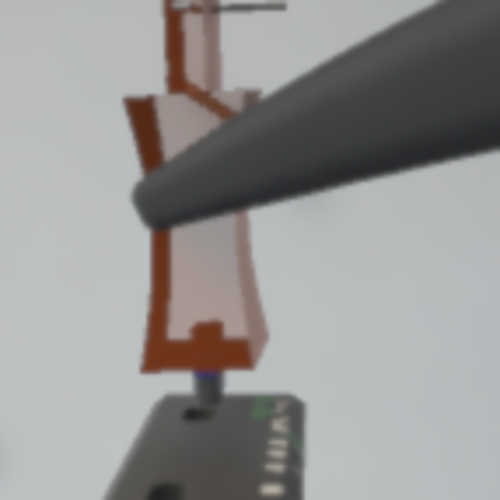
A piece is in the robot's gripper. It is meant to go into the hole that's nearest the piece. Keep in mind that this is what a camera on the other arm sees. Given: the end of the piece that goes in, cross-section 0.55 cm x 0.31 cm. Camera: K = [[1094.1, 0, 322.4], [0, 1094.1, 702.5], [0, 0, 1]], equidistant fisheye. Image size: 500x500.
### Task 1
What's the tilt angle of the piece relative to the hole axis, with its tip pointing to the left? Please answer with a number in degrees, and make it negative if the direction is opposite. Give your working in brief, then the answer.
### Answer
Tip at (210, 401)
30 mm back along its center line: (196, 119)
If it were straight, that would be at (209, 118)
The difference has a component of 12.4 px to the left
At about 10.12 px/mm, that's 12.4 / 10.12 = 1.2 mm
Its rear end leans asin(1.2 / 30) = 2° that way, so its tip points to the right
Final answer: -2
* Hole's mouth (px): (199, 413)
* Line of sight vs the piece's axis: 74 deg
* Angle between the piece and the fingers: 68 deg
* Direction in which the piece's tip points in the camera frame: [0.02, 0.85, 0.53]
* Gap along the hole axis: 1.8 mm
